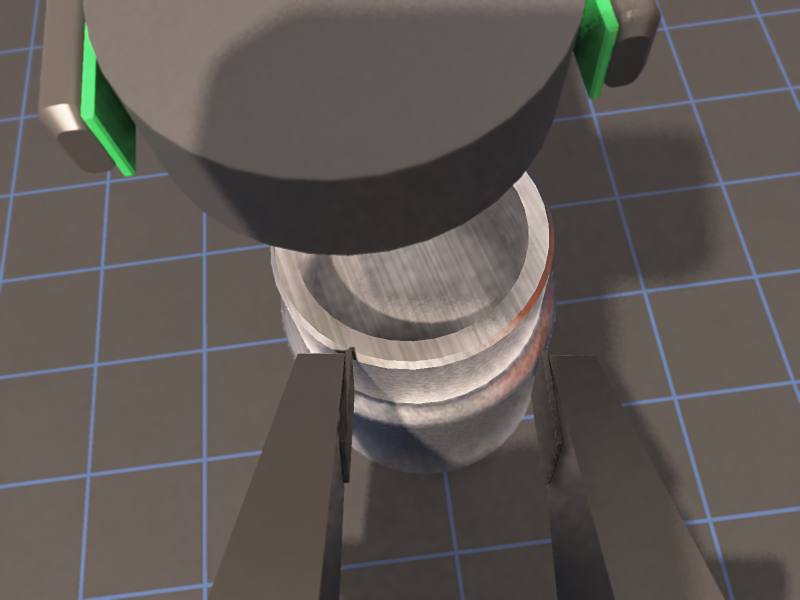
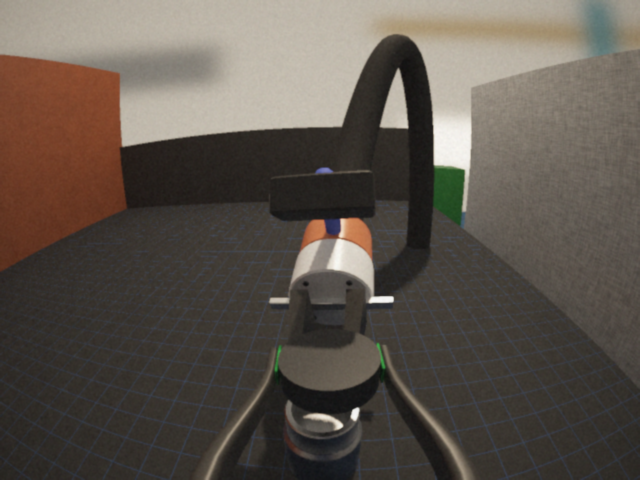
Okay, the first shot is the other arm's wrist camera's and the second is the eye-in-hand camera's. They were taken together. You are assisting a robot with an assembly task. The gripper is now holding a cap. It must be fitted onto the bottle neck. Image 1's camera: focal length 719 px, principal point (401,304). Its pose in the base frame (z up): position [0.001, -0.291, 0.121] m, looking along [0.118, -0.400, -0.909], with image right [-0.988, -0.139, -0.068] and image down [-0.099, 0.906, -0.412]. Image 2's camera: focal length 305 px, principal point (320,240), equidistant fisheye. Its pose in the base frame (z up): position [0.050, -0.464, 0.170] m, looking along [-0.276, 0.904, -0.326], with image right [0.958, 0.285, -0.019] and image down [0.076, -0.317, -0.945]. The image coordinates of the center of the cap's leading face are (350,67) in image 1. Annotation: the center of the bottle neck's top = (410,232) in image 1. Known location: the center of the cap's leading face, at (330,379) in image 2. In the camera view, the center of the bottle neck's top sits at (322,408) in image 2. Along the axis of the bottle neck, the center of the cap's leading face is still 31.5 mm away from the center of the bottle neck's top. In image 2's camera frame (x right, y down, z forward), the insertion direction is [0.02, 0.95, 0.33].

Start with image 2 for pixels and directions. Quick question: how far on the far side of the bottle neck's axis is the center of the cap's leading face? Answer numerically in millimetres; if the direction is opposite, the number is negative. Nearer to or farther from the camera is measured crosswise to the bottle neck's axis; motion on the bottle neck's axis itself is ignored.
-6.0

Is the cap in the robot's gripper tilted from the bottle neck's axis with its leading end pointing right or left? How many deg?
Right, 1°

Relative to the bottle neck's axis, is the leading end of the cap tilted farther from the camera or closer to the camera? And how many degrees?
Closer, 4°

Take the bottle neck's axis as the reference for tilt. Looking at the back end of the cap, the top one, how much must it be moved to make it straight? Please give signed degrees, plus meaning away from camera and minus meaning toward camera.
-4°
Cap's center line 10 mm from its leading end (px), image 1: (341,6)
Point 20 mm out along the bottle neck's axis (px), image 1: (401,156)
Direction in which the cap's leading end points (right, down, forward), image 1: [0.03, 0.36, 0.93]
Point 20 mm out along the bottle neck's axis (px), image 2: (321,386)
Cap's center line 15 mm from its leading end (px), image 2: (329,357)
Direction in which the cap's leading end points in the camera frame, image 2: [0.04, 0.96, 0.27]
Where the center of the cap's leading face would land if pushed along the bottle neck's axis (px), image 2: (330,415)
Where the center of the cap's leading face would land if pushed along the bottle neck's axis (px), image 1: (376,205)

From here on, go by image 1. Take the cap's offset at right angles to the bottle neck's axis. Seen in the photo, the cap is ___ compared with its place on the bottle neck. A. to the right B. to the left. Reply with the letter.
B
